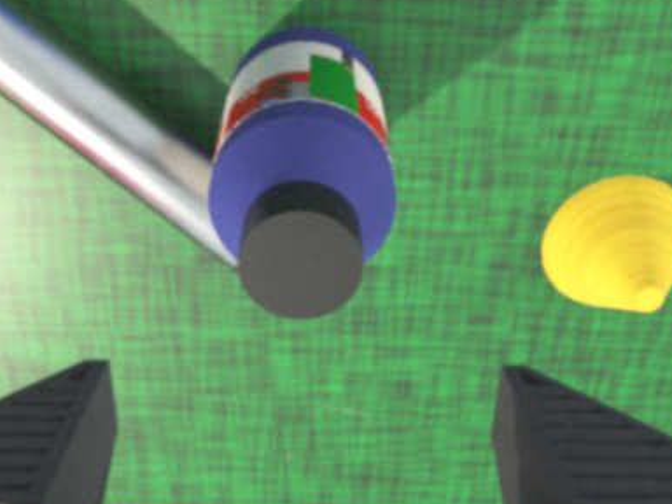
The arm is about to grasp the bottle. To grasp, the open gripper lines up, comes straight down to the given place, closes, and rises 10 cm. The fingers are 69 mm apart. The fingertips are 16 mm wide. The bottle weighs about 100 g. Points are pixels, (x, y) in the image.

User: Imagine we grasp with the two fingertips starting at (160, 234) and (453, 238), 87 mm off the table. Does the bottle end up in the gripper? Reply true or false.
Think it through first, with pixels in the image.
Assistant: Way in: clear.
The fingers overlap it by 15 mm from their tips.
Width at the pads: 27 mm
Once gripped, the pads press on it head-on.
Weight: about 100 g
Center of mass: (303, 159), 1 mm horizontally from the middle of where it's gripped
The pads can hold that.
Answer: true
